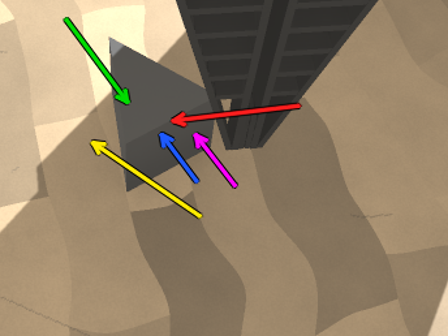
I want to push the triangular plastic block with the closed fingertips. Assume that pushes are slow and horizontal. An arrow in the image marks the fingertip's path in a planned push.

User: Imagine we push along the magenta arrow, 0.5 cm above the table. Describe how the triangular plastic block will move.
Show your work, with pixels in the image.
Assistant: The push goes from (235, 185) to (195, 135).
In the image, it goes mostly up.
The center of mass is at (149, 117). Projected to the push's height, it's at (149, 135).
The push's line passes right of the center of mass.
Pushing up, right of the center of mass, turns it counterclockwise.
Answer: It slides, and turns counterclockwise by about 25° (seen from above).
